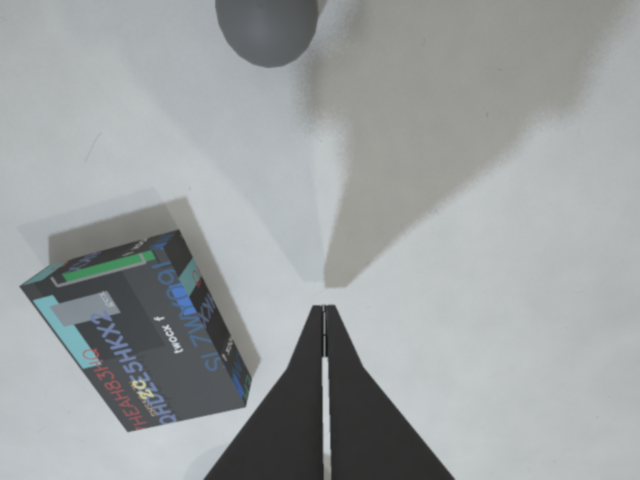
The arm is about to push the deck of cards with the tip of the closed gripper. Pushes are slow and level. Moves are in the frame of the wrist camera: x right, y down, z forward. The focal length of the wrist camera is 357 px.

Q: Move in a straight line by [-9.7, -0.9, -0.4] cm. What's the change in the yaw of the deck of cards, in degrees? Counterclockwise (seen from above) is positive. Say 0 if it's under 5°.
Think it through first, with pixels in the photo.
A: The push goes from [324, 314] to [89, 293].
In the photo, it goes mostly left.
The center of mass is at [151, 338]. Projected to the push's height, it's at [147, 344].
The push's line passes above the center of mass.
Pushing left, above the center of mass, turns it counterclockwise.
Answer: 44
